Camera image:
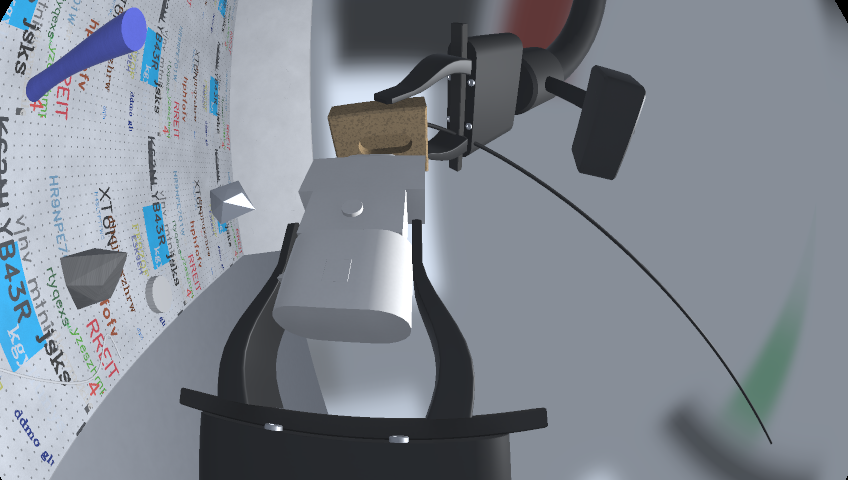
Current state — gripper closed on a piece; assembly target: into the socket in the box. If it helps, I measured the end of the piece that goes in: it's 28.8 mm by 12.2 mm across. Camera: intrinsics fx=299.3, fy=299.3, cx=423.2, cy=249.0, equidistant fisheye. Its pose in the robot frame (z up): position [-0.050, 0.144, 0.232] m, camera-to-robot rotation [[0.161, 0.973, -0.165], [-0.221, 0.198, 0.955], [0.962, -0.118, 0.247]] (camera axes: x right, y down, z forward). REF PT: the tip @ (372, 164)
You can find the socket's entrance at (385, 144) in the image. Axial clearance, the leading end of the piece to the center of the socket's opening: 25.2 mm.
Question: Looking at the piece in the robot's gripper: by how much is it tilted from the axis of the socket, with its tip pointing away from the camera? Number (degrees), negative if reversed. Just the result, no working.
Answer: -1
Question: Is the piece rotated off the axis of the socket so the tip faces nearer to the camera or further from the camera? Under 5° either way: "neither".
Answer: neither
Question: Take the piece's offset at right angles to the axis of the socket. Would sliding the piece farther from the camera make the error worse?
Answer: No
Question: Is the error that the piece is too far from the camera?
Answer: No
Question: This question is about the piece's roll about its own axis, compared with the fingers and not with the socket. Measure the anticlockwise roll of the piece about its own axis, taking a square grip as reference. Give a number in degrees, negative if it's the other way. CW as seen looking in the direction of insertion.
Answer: 0
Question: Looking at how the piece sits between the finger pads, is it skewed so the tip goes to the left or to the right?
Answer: Right
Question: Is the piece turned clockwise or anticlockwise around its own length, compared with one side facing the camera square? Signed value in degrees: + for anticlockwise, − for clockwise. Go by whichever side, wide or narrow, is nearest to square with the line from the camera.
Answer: 17
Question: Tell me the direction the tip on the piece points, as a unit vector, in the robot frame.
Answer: [-0.85, 0.46, 0.25]
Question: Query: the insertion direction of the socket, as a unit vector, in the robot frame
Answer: [-0.86, 0.49, 0.16]
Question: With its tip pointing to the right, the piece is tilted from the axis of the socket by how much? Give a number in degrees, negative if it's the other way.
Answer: 5
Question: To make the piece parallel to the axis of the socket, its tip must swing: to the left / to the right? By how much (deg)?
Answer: Left, 5°
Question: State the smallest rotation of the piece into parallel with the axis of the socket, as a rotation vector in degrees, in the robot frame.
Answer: [-3, -5, -1]
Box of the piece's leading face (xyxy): [343, 153, 401, 174]
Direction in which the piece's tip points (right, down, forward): [0.01, -0.77, 0.64]
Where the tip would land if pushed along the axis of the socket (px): (374, 139)
